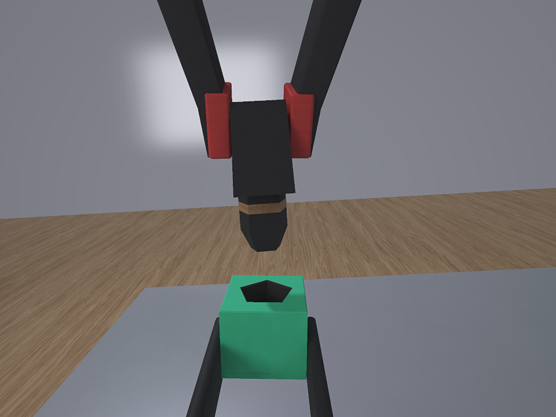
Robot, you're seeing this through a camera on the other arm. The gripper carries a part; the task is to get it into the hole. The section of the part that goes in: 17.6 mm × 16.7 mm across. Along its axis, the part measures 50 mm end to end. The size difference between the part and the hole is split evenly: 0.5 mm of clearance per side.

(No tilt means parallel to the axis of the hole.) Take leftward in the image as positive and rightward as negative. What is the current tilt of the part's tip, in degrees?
-3°
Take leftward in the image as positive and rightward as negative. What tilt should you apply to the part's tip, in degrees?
3°
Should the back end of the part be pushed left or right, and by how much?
Right, 3°
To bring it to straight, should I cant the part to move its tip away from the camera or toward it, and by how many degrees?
Tip away from the camera, 3°
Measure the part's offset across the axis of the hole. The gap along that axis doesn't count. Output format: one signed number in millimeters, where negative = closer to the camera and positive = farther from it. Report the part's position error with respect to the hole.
4
